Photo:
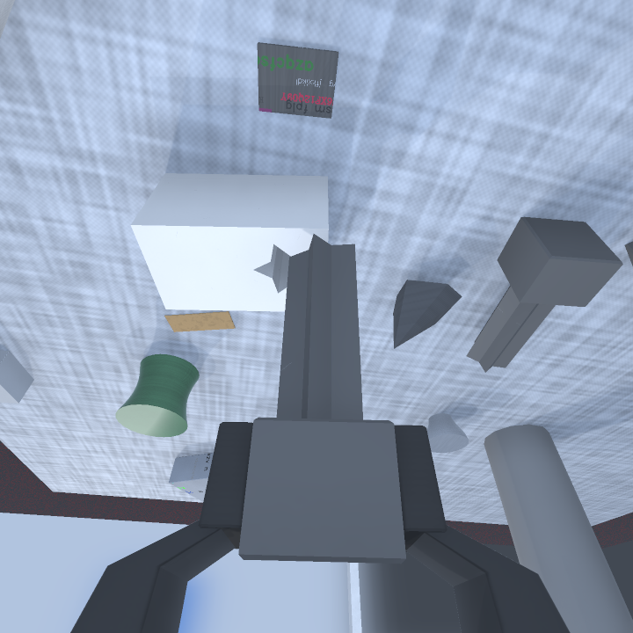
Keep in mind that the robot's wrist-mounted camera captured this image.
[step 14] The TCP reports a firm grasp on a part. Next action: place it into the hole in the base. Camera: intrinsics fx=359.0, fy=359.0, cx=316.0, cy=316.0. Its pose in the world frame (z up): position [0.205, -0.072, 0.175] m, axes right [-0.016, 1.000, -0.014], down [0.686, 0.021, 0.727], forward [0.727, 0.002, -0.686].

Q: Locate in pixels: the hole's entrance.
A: [286, 270]
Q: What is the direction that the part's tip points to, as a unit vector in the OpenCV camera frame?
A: [0.02, -0.85, 0.52]
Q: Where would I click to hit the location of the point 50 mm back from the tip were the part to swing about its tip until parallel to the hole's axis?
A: [324, 356]
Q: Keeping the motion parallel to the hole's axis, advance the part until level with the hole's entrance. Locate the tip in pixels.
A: [324, 243]
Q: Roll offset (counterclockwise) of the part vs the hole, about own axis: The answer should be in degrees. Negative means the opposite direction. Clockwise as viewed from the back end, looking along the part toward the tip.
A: 0
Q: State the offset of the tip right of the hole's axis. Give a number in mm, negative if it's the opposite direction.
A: 16
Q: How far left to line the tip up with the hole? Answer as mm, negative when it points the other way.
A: 16
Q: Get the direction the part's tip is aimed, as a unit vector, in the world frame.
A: [-0.20, 0.00, -0.98]
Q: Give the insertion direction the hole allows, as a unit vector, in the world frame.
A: [0.00, 0.00, -1.00]
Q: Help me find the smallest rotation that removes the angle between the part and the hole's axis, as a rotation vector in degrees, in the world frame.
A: [0, -12, 0]
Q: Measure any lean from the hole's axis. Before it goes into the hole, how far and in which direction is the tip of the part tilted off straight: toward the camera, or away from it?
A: 12° toward the camera
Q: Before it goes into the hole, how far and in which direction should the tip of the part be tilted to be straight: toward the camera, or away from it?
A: 12° away from the camera
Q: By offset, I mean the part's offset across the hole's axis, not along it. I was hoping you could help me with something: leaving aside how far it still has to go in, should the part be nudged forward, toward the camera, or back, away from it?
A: back
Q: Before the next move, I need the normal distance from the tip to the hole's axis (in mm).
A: 23 mm
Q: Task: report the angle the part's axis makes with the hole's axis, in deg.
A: 12°
